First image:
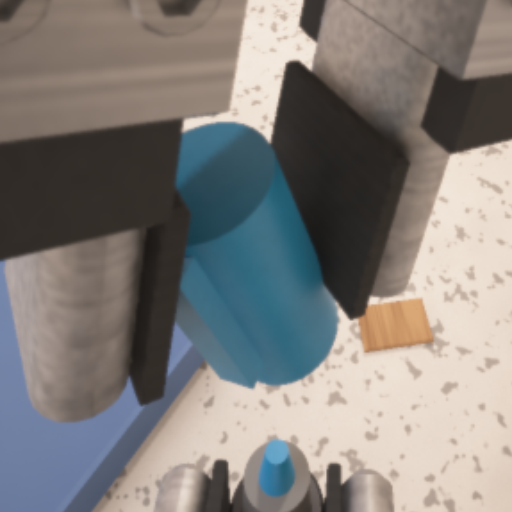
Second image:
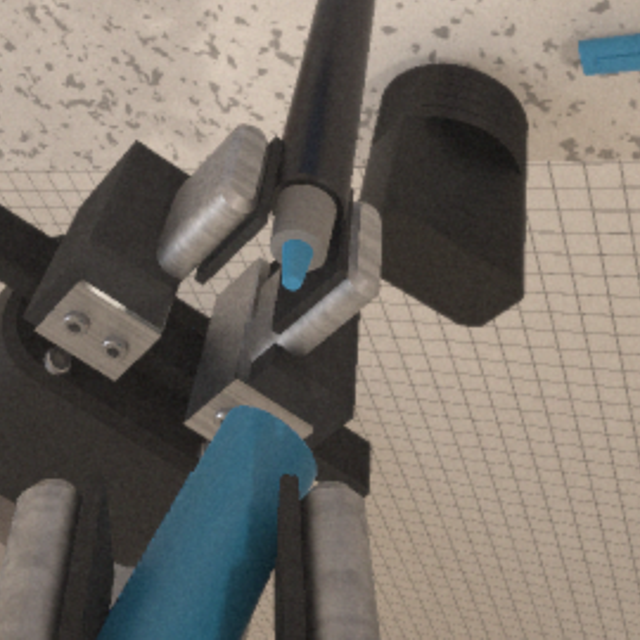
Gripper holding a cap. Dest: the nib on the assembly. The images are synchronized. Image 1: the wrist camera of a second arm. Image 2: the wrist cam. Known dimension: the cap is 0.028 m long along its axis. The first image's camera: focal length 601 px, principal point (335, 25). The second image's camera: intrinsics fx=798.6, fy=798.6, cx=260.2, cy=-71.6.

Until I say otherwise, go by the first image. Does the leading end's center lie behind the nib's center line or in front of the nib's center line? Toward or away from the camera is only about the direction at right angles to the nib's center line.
Behind
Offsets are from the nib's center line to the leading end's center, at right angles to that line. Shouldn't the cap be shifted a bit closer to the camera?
Yes
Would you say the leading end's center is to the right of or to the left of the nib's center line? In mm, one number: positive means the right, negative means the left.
1.0
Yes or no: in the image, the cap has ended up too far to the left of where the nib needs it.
No
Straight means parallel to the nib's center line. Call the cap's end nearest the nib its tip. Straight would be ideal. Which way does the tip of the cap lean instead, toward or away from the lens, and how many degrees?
Away from the lens, 10°
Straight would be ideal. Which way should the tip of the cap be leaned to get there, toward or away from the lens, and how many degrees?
Toward the lens, 10°
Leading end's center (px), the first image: (284, 325)
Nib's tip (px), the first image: (276, 451)
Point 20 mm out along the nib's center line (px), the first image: (276, 359)
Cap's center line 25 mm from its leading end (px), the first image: (216, 201)
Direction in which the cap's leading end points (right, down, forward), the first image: [0.20, 0.76, 0.62]
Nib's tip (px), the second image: (291, 283)
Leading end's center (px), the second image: (271, 443)
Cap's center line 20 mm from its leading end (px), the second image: (182, 613)
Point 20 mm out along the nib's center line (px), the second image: (266, 409)
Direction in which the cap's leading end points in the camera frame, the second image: [0.48, -0.41, 0.77]
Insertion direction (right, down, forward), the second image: [0.20, -0.44, 0.87]
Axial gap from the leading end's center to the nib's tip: 24.4 mm
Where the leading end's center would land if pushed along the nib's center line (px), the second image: (301, 282)
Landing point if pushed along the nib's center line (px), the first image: (284, 441)
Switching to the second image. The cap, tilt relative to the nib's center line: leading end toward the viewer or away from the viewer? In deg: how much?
Toward, 3 degrees
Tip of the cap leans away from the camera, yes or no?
No
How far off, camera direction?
0.7 mm too close to the camera.
